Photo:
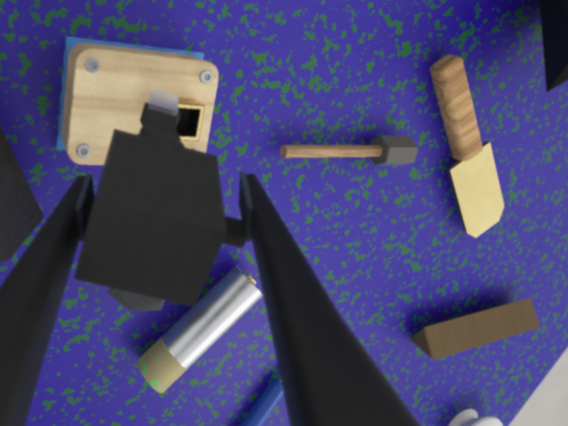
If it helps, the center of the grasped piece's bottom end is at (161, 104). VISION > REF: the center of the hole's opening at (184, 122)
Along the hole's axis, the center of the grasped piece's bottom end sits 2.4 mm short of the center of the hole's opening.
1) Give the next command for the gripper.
Swing the grasped piece's back end 19 degrees to the right and 10 degrees toward the top of the picture, pivoting on its tip. Roll it 6 degrees anticlockwise, as seen from its back end. Shift the grasped piece 9.3 mm to the right and 7.7 mm toward the bottom of the picture. Then push it straight in.
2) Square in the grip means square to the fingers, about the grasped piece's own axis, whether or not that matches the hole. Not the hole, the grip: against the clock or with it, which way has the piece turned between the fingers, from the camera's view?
with
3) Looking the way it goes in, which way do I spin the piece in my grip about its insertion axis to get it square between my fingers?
Counterclockwise
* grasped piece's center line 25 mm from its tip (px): (158, 139)
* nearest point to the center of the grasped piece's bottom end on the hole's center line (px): (187, 124)
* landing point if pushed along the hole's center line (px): (159, 102)
